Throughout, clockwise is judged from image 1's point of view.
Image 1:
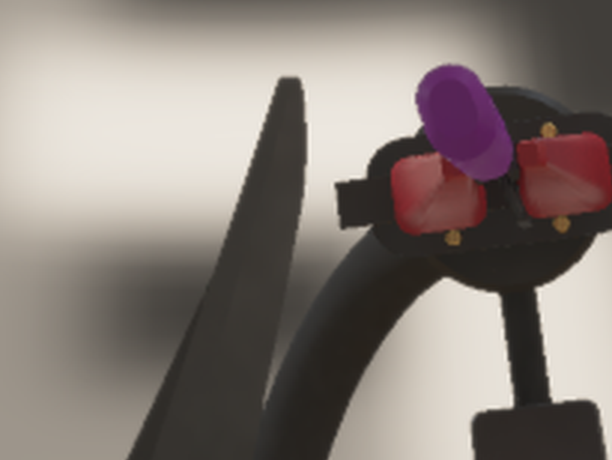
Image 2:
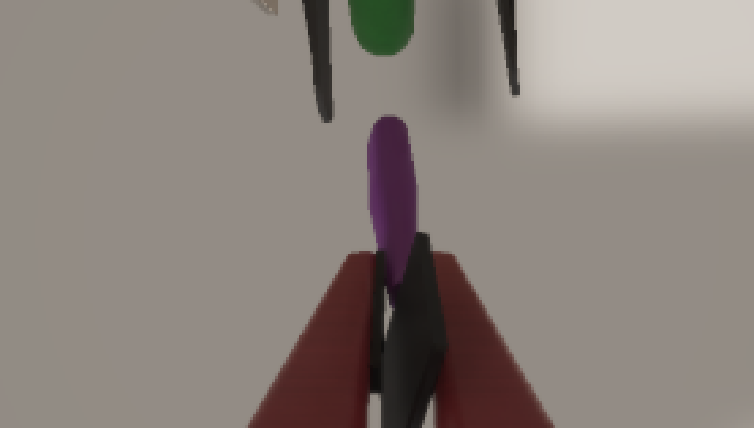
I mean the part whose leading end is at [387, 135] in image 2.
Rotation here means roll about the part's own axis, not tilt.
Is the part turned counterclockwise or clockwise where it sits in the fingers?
Counterclockwise
